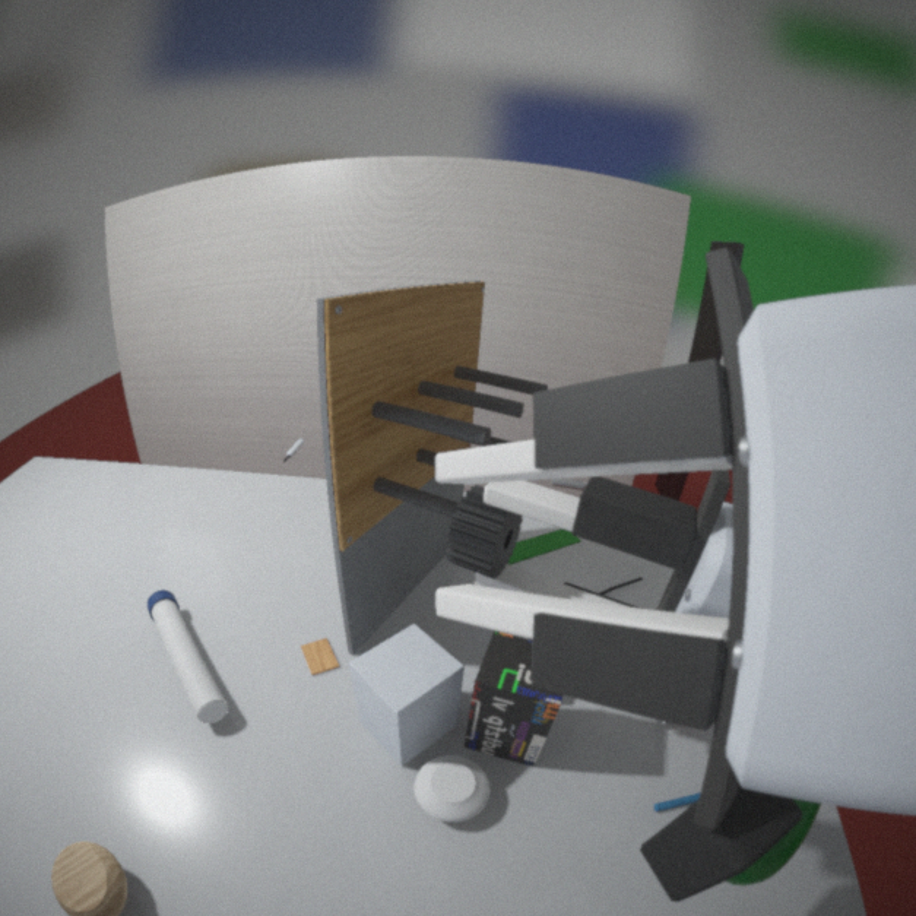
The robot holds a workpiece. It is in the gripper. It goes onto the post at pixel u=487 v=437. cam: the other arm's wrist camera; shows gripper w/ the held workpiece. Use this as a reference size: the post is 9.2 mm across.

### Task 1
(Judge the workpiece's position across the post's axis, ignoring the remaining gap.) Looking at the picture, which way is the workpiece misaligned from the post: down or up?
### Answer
Down
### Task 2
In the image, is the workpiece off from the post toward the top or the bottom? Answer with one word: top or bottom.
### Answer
bottom
